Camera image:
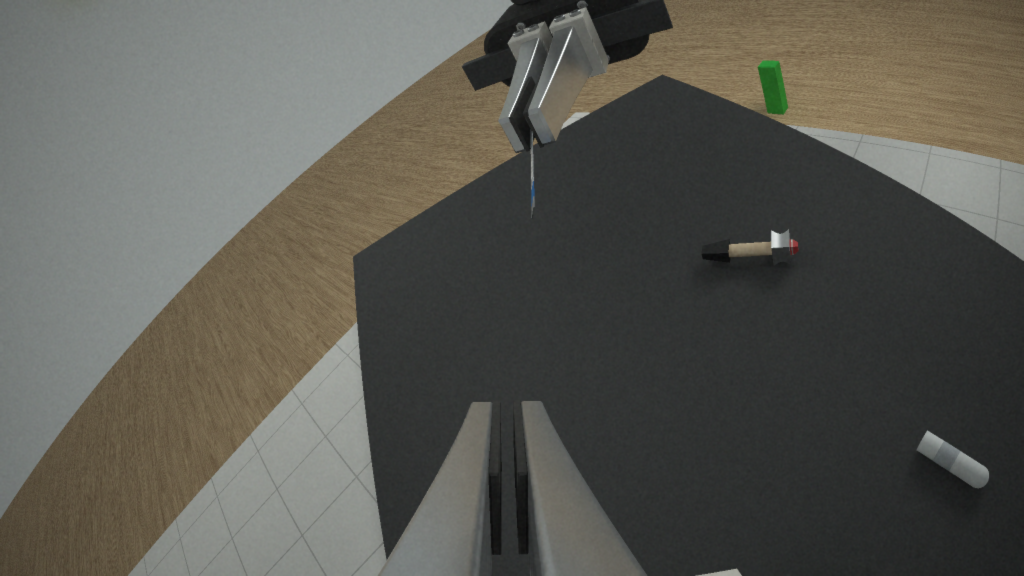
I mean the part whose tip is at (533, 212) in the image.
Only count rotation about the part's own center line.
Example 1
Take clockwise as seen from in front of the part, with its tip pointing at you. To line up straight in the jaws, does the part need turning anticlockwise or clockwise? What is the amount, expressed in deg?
Anticlockwise, 30°
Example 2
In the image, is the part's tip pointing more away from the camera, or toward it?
Toward
